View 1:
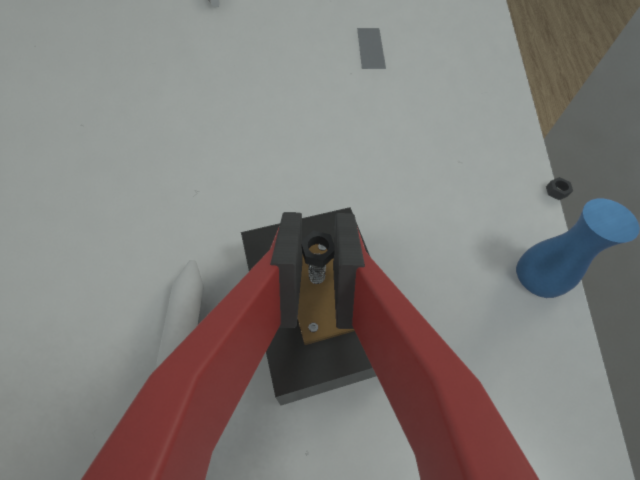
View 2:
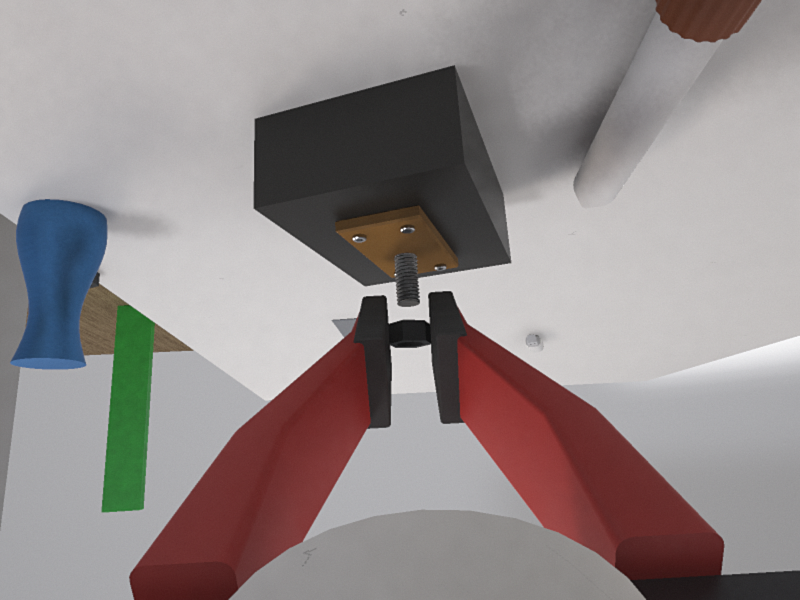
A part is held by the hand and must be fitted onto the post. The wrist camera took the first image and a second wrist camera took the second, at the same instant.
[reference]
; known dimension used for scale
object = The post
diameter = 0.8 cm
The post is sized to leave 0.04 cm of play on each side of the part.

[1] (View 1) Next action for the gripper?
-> It's lined up and straight, so slide it straight on.
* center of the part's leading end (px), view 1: (317, 253)
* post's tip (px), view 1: (317, 260)
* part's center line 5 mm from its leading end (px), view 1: (318, 247)
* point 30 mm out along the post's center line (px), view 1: (317, 223)
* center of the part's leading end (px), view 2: (409, 323)
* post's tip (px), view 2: (408, 304)
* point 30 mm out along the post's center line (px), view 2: (414, 394)
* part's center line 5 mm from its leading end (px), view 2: (410, 338)
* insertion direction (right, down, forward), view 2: [-0.06, -0.96, 0.27]
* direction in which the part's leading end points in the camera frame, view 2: [-0.04, -0.97, 0.26]
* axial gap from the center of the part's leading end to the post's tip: 6.7 mm
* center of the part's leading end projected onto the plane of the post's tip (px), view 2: (408, 304)
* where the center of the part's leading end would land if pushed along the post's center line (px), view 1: (317, 260)
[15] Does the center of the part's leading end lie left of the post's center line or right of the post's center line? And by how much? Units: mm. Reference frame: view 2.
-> 0.2 mm left
